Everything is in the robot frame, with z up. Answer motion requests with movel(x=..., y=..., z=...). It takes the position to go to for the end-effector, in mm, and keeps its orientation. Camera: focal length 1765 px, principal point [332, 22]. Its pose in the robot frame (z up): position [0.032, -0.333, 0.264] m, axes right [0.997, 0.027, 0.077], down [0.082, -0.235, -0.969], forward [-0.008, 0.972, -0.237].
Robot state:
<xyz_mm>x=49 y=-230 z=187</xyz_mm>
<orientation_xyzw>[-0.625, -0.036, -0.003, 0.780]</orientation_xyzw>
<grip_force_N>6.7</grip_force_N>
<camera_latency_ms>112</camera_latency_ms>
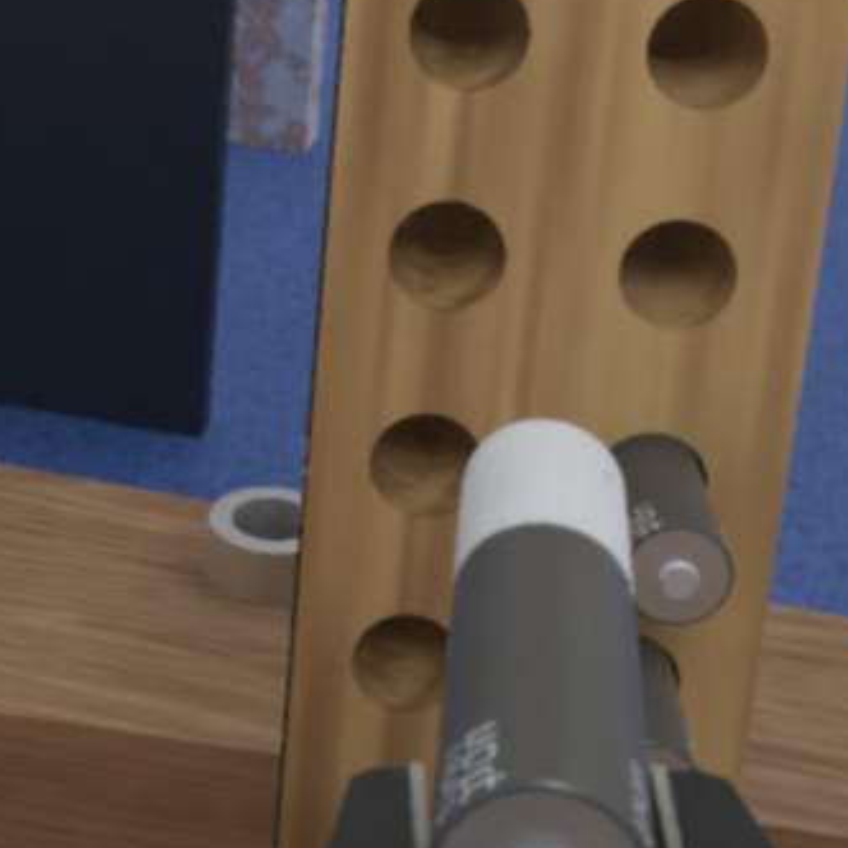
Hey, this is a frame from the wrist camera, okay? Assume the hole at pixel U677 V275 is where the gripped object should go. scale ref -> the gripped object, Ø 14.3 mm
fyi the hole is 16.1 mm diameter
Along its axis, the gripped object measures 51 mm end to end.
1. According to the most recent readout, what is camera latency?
112 ms
